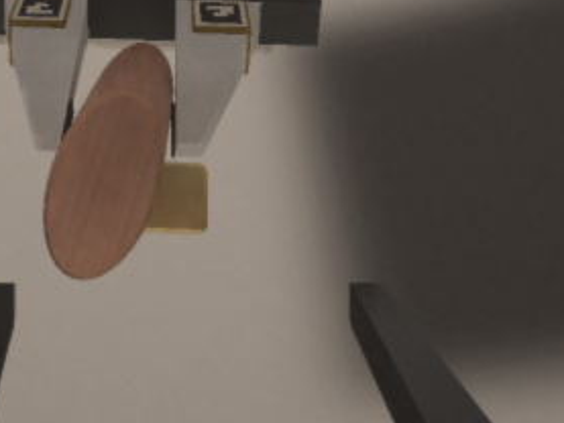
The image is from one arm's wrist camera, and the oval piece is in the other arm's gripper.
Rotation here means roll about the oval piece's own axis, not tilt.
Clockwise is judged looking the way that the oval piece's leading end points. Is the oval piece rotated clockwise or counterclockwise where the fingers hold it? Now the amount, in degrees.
Counterclockwise, 17.2 degrees
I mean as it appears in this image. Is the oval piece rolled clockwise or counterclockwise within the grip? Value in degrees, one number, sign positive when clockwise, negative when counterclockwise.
17.2
